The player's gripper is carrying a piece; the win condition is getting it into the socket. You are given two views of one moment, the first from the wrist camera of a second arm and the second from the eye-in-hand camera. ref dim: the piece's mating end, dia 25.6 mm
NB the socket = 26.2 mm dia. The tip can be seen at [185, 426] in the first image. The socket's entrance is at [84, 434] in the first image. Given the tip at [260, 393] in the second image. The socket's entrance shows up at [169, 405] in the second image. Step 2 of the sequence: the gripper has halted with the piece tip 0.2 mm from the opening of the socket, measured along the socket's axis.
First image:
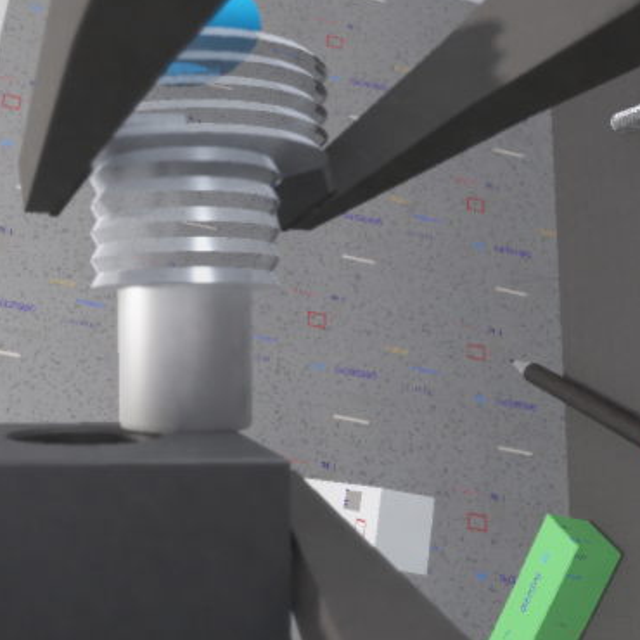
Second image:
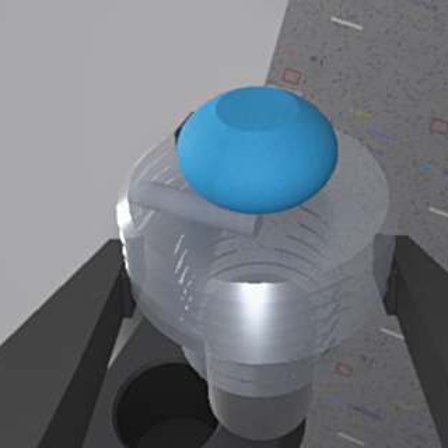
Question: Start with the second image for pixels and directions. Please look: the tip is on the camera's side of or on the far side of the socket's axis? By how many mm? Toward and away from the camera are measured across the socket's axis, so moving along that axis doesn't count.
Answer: 0 mm
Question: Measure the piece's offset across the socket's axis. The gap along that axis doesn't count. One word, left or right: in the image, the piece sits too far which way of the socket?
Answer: right
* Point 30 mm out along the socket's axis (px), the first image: [84, 266]
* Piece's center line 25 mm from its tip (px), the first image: [184, 296]
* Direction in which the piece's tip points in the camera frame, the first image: [0.00, 1.00, -0.03]
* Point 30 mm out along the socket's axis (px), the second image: [158, 327]
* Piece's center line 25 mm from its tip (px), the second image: [259, 329]
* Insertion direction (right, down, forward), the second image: [0.02, 0.83, 0.56]
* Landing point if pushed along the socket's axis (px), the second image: [260, 394]
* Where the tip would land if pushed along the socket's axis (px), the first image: [185, 427]
